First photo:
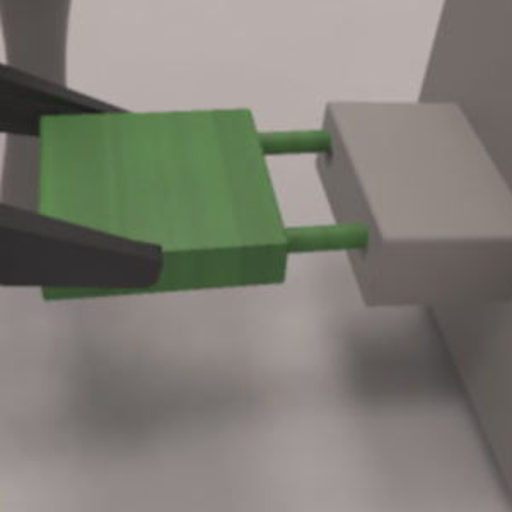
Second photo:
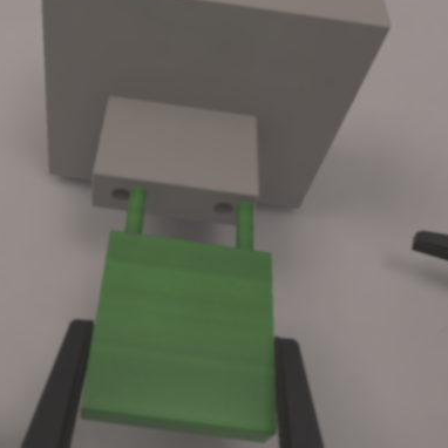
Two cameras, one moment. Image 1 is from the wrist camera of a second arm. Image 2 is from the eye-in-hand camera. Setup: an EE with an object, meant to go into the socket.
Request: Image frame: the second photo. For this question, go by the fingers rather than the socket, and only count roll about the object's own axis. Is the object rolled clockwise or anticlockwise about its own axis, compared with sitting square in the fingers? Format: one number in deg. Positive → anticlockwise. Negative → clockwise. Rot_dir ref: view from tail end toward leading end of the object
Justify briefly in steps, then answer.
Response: Across its leading end, its midline runs from (130, 188) to (252, 205)
Square in the fingers, that would run from (130, 192) to (254, 201)
So it's rolled about 7° clockwise
Answer: -7
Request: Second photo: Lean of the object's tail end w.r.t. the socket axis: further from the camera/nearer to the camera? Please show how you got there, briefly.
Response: Leading end at (192, 196)
50 mm back along its center line: (176, 417)
If it were straight, that would be at (178, 412)
The difference has a component of 5.0 px further from the camera
At about 1.6 px/mm, that's 5.0 / 1.6 = 3.1 mm
Its tail end leans asin(3.1 / 50) = 4° that way, so its leading end points nearer to the camera
Answer: further
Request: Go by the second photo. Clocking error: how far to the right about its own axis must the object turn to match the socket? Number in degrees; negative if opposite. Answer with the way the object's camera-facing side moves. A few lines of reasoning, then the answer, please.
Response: Across its leading end, its midline runs from (130, 188) to (252, 205)
Matched to the socket, that would run from (130, 188) to (253, 205)
So it's rolled about 1° to the right
Answer: -1
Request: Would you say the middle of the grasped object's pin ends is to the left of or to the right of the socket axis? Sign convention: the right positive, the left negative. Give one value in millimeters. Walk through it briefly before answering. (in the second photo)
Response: Leading end at (192, 196), socket at (172, 201)
Gap along the axis ≈ 1.8 mm
Pushed straight in, it lands at (192, 190)
Its miss has a component of 18.8 px to the right
Scale that way ≈ 3.9 px/mm
Offset = 18.8 / 3.9 = 4.8 mm
Answer: +4.8
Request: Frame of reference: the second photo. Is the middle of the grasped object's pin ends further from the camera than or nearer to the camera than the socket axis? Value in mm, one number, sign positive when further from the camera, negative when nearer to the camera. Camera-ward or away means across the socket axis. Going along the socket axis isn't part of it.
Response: -5.5
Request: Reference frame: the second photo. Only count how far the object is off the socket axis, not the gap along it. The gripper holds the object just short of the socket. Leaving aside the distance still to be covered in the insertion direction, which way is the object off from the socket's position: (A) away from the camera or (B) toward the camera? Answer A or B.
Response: B
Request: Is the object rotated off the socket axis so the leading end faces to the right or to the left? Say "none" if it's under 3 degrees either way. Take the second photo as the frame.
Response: none
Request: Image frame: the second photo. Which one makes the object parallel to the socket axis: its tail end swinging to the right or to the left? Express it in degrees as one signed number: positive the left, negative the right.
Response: 0
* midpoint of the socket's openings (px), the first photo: (344, 197)
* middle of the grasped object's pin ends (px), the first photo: (346, 185)
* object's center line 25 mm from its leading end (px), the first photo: (203, 193)
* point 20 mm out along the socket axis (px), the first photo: (236, 198)
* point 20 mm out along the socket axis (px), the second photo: (166, 272)
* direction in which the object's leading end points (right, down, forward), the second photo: [0.09, -0.76, 0.65]
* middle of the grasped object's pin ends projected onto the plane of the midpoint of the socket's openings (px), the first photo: (356, 185)
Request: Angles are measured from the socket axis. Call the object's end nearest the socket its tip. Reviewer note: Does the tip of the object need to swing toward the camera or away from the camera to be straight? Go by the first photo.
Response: The tip needs to swing 2° away from the camera.
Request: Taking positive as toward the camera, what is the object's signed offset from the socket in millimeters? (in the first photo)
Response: +7.0 mm
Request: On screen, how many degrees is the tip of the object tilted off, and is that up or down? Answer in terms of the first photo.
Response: 3°, up
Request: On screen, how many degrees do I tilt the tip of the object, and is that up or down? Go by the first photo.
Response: 3°, down
